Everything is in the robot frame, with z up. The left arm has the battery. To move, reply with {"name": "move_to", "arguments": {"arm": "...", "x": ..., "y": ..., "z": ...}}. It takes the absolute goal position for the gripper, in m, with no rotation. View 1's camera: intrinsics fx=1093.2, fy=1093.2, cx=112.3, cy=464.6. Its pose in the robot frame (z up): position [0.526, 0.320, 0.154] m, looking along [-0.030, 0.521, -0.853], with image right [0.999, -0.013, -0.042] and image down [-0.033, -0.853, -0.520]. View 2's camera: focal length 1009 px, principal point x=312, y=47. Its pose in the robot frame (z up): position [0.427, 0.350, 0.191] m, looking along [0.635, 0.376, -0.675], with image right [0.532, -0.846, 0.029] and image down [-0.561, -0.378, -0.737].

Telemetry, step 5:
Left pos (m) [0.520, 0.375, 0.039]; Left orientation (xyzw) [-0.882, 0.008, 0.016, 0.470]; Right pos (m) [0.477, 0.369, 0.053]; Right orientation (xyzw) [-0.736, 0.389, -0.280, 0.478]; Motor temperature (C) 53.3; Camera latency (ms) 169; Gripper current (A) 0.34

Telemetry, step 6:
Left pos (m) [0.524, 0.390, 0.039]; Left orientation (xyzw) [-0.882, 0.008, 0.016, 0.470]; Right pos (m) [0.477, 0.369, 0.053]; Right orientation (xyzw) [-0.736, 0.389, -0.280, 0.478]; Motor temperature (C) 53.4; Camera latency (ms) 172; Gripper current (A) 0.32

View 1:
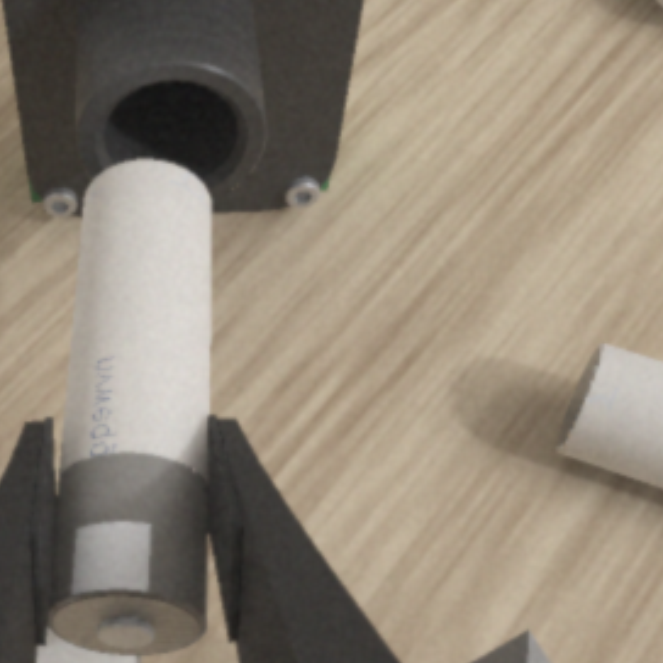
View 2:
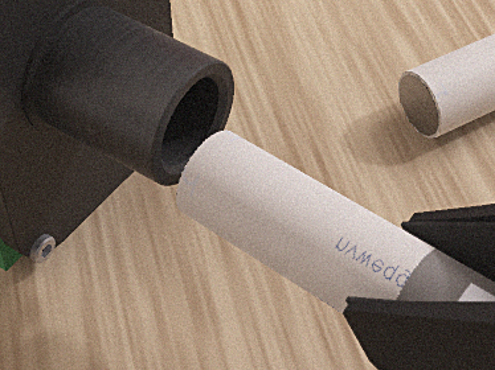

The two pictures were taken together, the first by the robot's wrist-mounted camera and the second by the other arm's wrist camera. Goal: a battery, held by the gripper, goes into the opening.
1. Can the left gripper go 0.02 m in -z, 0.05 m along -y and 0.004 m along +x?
{"name": "move_to", "arguments": {"arm": "left", "x": 0.528, "y": 0.340, "z": 0.019}}

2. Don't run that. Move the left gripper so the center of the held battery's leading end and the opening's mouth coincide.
{"name": "move_to", "arguments": {"arm": "left", "x": 0.528, "y": 0.395, "z": 0.046}}
